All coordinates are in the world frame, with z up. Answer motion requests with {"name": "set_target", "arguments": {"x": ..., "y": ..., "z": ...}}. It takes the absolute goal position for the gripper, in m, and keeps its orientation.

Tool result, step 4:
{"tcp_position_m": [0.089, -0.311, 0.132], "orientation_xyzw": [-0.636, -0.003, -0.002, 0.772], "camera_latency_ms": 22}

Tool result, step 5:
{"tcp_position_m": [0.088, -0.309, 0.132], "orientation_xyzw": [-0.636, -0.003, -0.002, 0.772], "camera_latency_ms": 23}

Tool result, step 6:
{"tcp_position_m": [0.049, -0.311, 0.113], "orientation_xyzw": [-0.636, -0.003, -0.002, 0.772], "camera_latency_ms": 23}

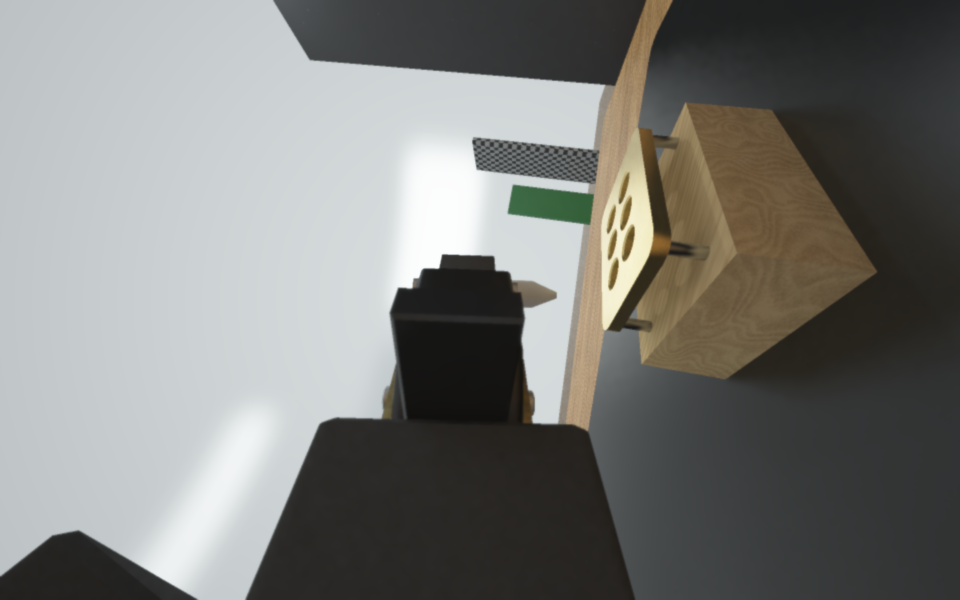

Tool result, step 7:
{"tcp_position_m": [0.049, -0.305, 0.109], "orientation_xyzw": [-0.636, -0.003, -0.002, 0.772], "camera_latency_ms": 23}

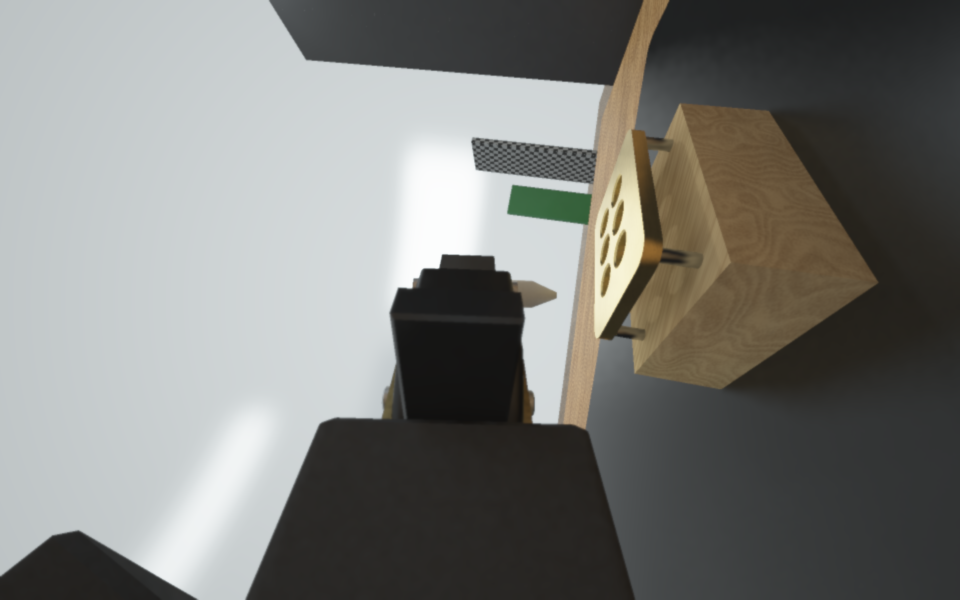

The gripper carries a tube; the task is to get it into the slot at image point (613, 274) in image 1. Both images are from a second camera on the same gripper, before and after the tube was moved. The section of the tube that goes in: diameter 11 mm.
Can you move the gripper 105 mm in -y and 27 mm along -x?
{"name": "set_target", "arguments": {"x": 0.022, "y": -0.410, "z": 0.109}}

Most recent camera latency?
23 ms

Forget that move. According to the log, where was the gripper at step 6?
[0.049, -0.311, 0.113]
